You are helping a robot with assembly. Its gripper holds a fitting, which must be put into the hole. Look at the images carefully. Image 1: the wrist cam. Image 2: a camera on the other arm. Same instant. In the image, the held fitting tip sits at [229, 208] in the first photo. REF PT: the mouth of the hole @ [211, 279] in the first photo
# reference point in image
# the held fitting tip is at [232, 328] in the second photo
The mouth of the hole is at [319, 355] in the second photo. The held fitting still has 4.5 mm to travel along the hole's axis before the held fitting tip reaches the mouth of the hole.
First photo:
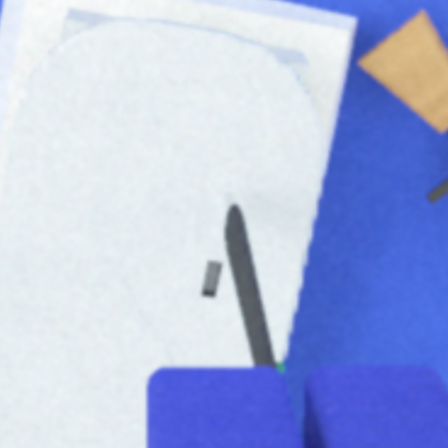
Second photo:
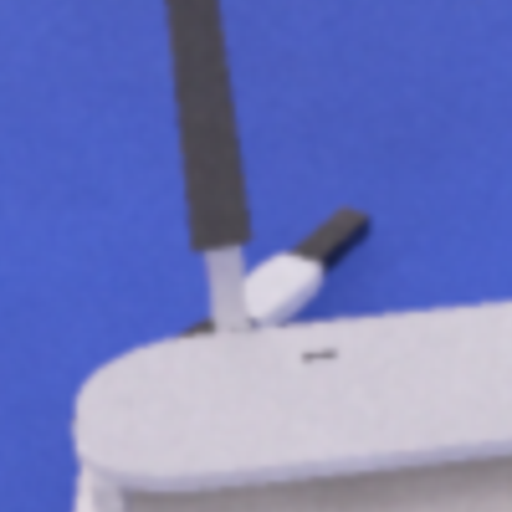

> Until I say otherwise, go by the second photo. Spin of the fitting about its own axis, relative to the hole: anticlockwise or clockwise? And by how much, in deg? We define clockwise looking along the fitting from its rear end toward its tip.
Anticlockwise, 14°
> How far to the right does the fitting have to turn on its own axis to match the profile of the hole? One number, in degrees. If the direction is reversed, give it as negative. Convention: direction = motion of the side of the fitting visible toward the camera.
-14
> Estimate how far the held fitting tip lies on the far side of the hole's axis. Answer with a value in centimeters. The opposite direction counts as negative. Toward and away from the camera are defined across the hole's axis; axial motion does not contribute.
-0.01
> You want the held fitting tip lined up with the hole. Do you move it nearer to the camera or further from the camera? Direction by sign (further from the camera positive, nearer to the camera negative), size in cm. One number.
+0.01
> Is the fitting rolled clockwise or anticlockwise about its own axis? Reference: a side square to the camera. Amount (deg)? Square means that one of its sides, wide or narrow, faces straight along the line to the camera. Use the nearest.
Hard to tell from this view: probably between 34° clockwise and 36° anticlockwise. A closer look or another angle would help.
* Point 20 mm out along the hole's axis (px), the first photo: [222, 342]
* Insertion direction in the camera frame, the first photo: [0.01, -0.15, 0.99]
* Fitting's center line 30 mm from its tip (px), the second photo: [200, 71]
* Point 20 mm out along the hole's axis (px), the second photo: [302, 191]
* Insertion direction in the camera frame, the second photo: [0.05, 0.91, 0.40]
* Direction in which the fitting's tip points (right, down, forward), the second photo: [0.05, 0.92, 0.40]
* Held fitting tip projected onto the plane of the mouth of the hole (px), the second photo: [237, 365]
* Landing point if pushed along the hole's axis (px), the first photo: [226, 197]
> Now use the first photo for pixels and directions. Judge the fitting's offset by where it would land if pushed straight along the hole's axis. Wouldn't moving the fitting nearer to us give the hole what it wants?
No
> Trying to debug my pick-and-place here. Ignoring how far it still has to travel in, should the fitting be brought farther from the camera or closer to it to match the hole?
Farther
